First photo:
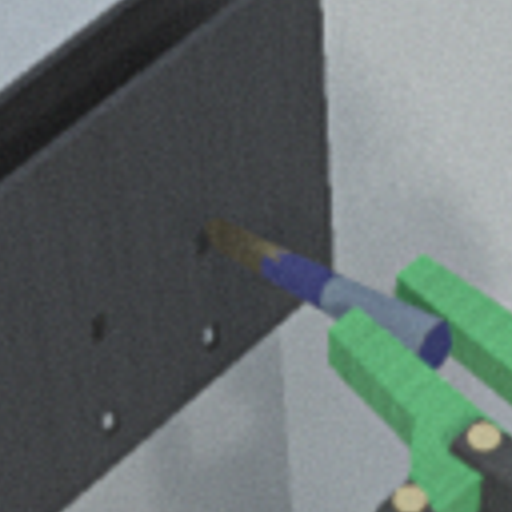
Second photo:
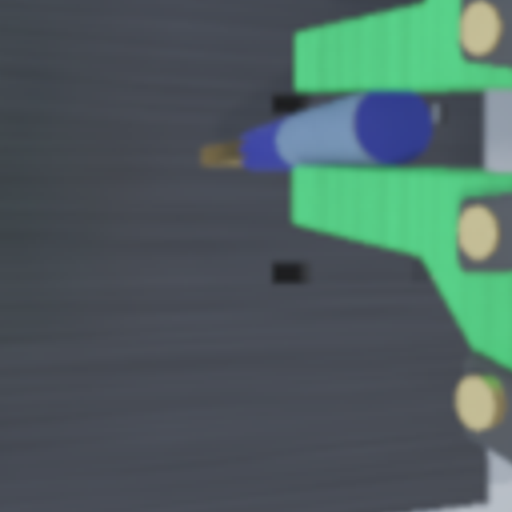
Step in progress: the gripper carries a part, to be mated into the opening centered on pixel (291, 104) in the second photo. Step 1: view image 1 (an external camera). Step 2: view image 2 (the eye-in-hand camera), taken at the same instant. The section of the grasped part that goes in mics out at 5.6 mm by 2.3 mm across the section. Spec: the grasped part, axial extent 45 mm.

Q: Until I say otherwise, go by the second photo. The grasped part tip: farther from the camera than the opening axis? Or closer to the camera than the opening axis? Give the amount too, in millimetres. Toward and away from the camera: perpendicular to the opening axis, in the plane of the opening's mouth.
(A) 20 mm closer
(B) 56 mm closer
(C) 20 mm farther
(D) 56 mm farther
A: A

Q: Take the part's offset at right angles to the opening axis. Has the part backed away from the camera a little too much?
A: No

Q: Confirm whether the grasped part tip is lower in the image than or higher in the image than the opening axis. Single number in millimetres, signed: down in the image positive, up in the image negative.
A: 6

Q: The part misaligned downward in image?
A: Yes

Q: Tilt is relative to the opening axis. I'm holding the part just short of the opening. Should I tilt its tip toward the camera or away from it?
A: Toward the camera.

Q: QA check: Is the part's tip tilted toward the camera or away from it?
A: The tip is tilted 7° away from the camera.

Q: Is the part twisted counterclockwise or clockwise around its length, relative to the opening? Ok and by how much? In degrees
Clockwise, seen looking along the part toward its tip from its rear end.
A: Hard to tell from this view: somewhere between 17° clockwise and 12° counterclockwise. I'd look again from closer, or from another side.

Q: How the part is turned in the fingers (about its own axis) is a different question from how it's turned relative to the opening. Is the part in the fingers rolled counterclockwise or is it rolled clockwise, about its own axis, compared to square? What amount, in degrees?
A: Can't tell exactly from this view: probably between 5° clockwise and 24° counterclockwise. A closer look or another angle would help.

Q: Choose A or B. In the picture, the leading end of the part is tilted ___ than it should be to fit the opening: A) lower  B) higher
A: A

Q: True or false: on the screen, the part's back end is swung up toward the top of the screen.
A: True
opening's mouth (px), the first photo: [203, 242]
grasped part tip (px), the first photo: [208, 229]
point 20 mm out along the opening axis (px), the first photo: [295, 304]
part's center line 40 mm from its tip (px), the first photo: [408, 333]
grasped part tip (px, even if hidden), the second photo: [214, 158]
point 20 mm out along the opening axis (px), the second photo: [375, 93]
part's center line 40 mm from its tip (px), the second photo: [367, 129]
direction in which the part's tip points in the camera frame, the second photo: [-0.45, 0.09, 0.89]
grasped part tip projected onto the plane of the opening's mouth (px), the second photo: [173, 161]
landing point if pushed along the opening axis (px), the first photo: [157, 194]

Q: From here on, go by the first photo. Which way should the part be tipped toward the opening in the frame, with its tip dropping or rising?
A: rising

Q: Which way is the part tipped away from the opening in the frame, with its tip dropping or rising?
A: dropping

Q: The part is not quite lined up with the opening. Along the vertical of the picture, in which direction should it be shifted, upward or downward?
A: Downward
